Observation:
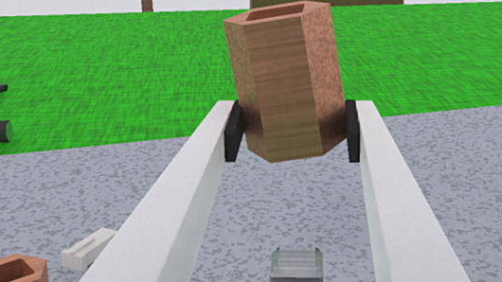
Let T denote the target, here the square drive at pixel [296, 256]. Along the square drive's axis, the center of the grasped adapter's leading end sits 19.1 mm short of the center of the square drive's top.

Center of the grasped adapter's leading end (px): [298, 143]
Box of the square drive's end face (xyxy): [274, 246, 318, 268]
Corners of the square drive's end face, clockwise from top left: [276, 246], [318, 246], [318, 268], [274, 267]
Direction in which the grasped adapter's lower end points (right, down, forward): [0.17, 0.94, 0.29]
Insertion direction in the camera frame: [0.01, 0.95, 0.30]
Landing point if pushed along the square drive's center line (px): [299, 237]
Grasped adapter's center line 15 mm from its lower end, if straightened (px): [298, 64]
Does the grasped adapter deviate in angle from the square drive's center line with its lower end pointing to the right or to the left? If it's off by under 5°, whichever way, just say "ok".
Right
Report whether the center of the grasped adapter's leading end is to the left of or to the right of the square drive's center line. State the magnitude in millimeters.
1 mm right
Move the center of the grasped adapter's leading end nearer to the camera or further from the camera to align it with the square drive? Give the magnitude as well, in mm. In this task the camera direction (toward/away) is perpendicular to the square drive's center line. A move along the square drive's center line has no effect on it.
8 mm nearer
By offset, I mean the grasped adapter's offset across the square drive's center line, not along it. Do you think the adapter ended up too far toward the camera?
No
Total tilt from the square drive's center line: 9°
